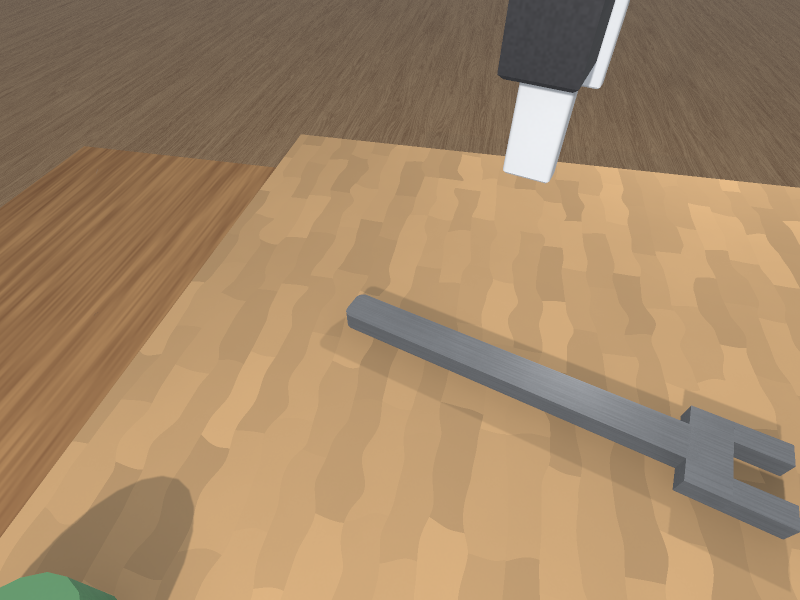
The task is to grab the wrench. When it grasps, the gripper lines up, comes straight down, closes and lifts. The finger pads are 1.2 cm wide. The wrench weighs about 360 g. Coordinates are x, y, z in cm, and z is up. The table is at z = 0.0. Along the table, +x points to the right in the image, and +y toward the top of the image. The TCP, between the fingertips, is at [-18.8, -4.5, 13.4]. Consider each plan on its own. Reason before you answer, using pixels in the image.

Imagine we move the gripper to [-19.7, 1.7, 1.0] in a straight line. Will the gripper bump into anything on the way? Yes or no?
Path of the gripper's tip: [559, 121] to [463, 276]
Height above the table: 13.4 cm to 1.0 cm
Nothing is in the way.
Answer: No

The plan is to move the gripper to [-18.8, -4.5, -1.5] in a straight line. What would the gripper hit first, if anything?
Path of the gripper's tip: [559, 121] to [485, 389]
Height above the table: 13.4 cm to -1.5 cm
After 13.4 cm, a finger hits the table at [479, 424].
Answer: The table

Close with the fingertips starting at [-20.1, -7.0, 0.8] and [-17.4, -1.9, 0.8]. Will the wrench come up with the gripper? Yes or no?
Open fingertips: [471, 410] and [510, 325]
Their height above the table: 0.8 cm
Way in: clear.
The fingers overlap it by 0.3 cm from their tips.
Width at the pads: 1.7 cm
Once gripped, the pads press on it head-on.
Weight: about 360 g
Center of mass: [557, 393], 3.4 cm horizontally from the middle of where it's gripped
The pads can hold that.
Answer: Yes

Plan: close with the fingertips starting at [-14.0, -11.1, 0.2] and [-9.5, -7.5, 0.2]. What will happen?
Open fingertips: [628, 507] and [697, 426]
Their height above the table: 0.2 cm
Way in: a finger hits the wrench at [718, 425].
Answer: A finger hits the wrench on the way in.

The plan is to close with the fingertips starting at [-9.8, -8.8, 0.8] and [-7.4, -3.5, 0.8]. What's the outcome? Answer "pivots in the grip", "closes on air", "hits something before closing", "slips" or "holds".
Open fingertips: [712, 446] and [709, 349]
Their height above the table: 0.8 cm
Way in: a finger hits the wrench at [700, 441].
Answer: hits something before closing

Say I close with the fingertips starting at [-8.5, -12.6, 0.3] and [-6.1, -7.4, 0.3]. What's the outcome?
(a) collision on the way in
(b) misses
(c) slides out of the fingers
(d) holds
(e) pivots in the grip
Open fingertips: [784, 547] and [770, 422]
Their height above the table: 0.3 cm
Way in: clear.
The fingers overlap it by 0.7 cm from their tips.
Width at the pads: 3.8 cm
Once gripped, the pads press on it head-on.
Weight: about 360 g
Center of mass: [557, 393], 9.4 cm horizontally from the middle of where it's gripped
That's more twist than the pads can resist.
Answer: e

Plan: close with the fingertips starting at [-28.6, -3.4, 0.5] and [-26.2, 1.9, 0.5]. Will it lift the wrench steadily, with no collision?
Open fingertips: [301, 349] and [354, 279]
Their height above the table: 0.5 cm
Way in: clear.
Between the pads: nothing. They close 0.4 cm to the side of it.
Answer: No.
